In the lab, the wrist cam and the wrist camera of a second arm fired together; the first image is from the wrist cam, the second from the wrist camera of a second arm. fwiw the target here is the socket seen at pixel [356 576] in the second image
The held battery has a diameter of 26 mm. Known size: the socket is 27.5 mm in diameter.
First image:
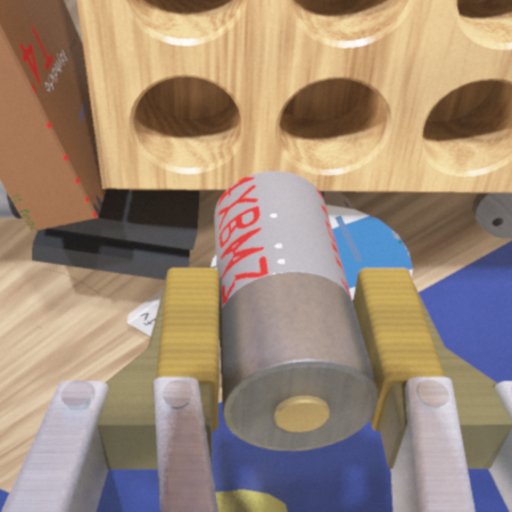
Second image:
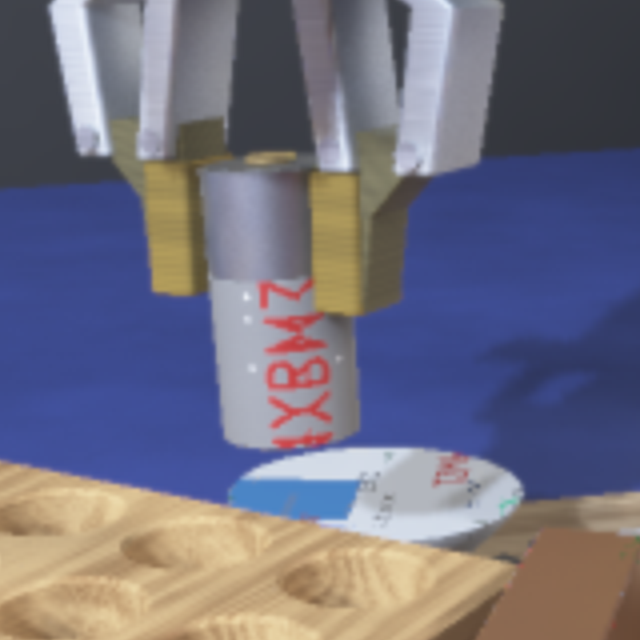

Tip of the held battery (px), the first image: [269, 214]
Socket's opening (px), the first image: [187, 127]
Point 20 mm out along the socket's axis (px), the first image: [182, 173]
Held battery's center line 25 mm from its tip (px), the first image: [282, 296]
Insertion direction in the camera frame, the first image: [0.00, -0.58, 0.81]
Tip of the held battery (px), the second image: [292, 431]
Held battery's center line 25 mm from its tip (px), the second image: [282, 300]
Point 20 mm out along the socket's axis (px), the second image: [353, 473]
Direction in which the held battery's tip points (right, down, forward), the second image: [0.06, 0.94, 0.34]
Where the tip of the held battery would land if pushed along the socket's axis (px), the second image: [296, 541]
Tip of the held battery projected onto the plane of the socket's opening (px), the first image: [264, 159]
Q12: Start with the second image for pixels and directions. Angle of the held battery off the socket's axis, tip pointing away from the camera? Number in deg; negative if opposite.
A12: -1
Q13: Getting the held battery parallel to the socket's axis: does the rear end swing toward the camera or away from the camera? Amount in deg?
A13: 1 deg toward
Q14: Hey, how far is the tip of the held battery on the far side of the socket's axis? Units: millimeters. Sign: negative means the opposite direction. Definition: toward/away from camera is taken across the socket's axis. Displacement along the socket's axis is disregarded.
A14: +20
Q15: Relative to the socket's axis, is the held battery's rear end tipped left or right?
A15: Left
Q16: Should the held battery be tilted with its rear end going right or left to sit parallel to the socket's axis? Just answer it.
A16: Right
